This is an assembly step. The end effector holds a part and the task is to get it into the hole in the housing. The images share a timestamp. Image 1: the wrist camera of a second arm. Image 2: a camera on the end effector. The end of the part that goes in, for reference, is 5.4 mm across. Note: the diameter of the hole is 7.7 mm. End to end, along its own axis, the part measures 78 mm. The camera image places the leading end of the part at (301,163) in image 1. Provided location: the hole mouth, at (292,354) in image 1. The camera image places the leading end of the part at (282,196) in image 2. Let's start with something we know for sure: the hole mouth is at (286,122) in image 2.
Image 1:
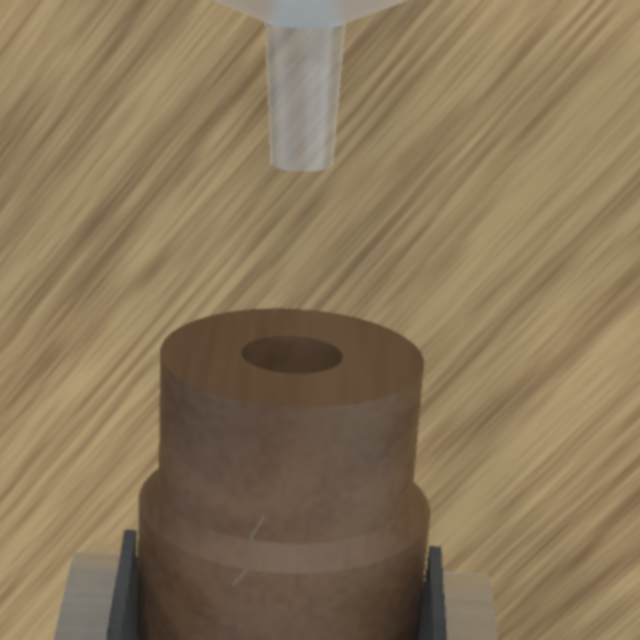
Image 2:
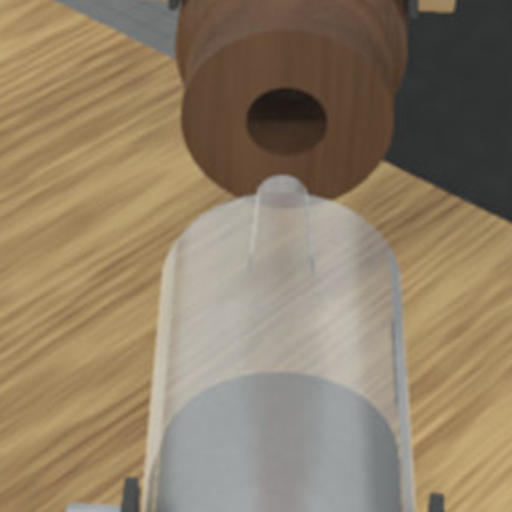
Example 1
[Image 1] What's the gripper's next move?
Move the part 0.27 cm away from the camera. Then slide it straight in.
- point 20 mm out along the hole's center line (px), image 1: (306,89)
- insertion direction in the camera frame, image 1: [-0.04, 0.91, 0.42]
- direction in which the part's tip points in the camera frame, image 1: [-0.01, 0.91, 0.41]
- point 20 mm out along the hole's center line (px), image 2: (278,253)
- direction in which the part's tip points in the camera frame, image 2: [0.04, -0.65, 0.76]
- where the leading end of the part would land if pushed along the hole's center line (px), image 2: (287,98)
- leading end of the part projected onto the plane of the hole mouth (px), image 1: (291,367)
